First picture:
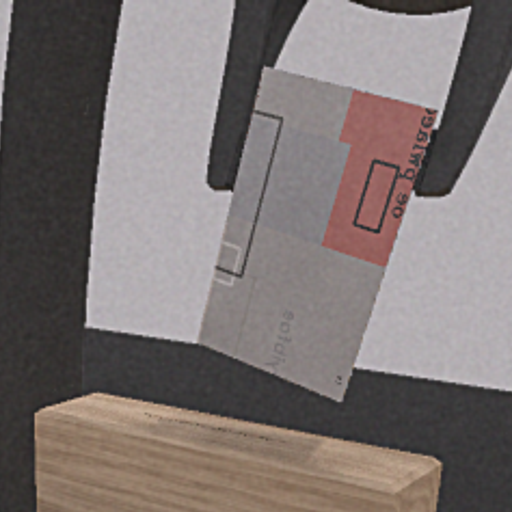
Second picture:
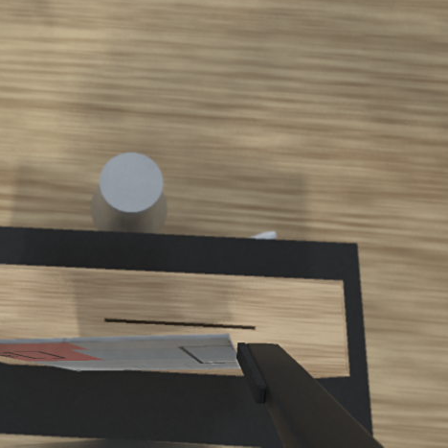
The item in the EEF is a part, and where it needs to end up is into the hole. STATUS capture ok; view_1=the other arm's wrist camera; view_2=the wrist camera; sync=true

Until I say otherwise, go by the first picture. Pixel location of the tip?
(266, 371)

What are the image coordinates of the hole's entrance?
(212, 427)

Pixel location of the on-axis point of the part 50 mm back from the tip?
(310, 216)

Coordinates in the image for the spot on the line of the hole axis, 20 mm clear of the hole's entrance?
(214, 366)

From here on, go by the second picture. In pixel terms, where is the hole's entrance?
(179, 323)

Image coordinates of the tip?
(156, 368)

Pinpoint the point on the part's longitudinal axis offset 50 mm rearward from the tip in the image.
(122, 355)

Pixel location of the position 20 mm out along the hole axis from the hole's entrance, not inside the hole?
(186, 317)

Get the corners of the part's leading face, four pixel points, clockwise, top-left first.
(80, 367), (237, 365), (237, 368), (80, 370)

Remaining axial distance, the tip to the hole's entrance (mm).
16.8 mm

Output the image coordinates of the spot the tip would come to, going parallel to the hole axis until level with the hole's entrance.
(153, 370)

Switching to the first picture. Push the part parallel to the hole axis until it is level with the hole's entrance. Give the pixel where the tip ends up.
(263, 421)

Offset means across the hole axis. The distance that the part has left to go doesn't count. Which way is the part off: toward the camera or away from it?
Away from the camera, 9.5 mm.

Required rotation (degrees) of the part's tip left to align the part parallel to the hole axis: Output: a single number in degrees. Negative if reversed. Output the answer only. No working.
-12

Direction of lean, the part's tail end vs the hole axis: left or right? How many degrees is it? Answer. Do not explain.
Right, 12°

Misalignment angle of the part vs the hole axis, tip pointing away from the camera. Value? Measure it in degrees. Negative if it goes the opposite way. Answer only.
+8

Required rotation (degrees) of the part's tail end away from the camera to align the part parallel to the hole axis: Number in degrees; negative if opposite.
+8
